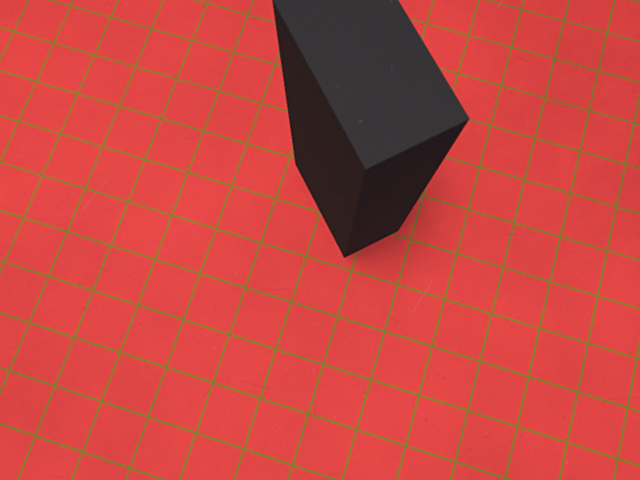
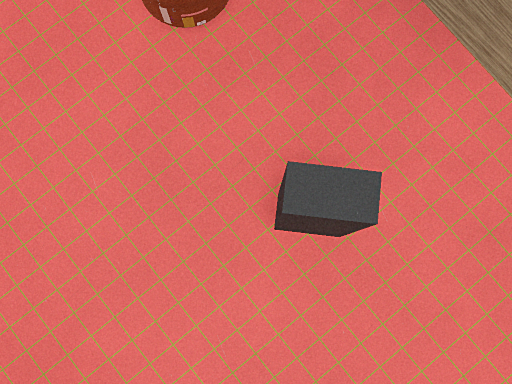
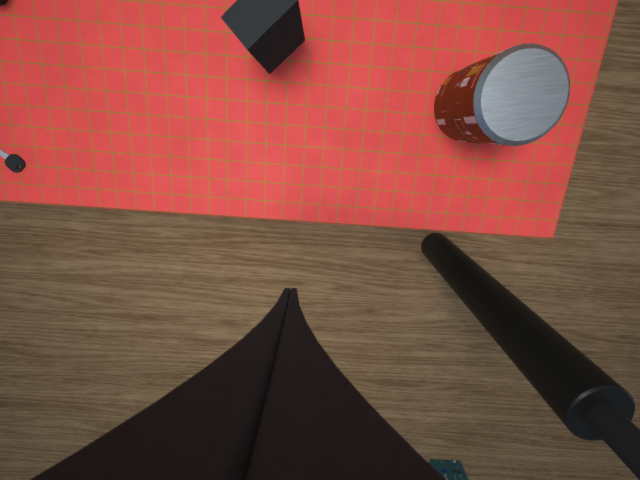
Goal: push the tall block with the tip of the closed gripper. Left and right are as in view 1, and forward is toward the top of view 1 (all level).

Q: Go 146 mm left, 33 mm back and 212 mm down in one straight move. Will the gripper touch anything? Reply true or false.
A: true
